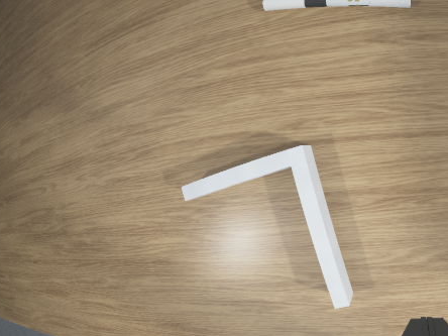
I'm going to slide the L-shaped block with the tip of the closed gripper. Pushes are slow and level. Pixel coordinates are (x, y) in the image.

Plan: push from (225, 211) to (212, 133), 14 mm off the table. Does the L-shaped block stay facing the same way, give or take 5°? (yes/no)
no

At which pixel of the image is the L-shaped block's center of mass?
(283, 203)

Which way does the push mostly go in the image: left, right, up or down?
up
